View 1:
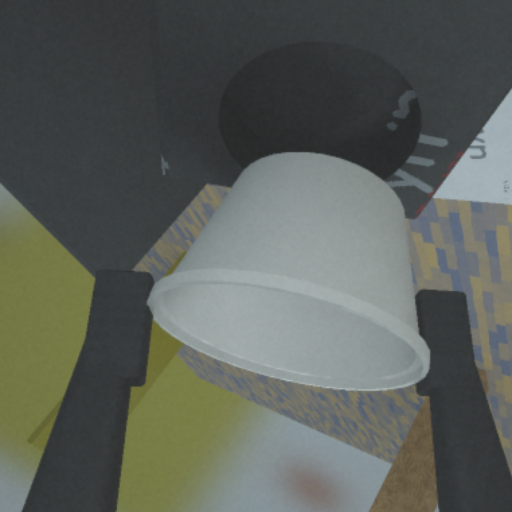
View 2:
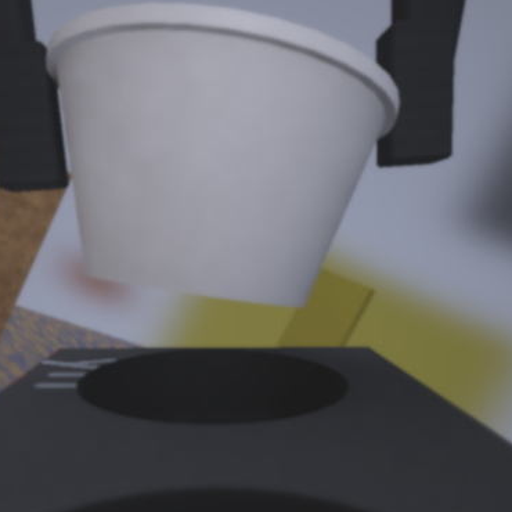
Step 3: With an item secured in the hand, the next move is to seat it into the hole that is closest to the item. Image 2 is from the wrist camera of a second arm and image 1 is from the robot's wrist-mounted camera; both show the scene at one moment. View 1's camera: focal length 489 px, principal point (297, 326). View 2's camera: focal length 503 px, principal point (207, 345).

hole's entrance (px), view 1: (318, 133)
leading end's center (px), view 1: (318, 211)
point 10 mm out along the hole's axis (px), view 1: (316, 172)
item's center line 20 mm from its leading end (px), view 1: (298, 296)
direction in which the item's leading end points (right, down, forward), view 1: [0.22, -0.92, 0.34]
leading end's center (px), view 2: (195, 290)
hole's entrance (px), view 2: (212, 377)
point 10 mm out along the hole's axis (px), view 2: (212, 313)
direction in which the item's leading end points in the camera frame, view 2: [-0.14, 0.98, 0.14]
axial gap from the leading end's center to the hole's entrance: 13 mm
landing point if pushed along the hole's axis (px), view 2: (196, 364)
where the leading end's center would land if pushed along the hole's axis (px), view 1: (321, 164)
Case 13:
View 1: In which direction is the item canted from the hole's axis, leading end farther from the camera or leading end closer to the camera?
closer
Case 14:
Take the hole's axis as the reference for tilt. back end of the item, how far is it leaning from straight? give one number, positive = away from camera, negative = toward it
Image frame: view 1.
+2°
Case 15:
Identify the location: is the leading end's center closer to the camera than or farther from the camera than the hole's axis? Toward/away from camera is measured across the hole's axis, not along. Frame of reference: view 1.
farther
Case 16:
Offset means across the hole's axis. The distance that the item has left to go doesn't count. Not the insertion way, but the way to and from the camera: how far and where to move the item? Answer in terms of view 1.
9 mm closer to the camera
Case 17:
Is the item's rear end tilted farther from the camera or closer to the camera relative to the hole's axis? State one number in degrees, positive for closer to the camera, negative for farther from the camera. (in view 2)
-4
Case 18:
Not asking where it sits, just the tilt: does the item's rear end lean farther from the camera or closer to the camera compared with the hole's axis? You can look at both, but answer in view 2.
farther
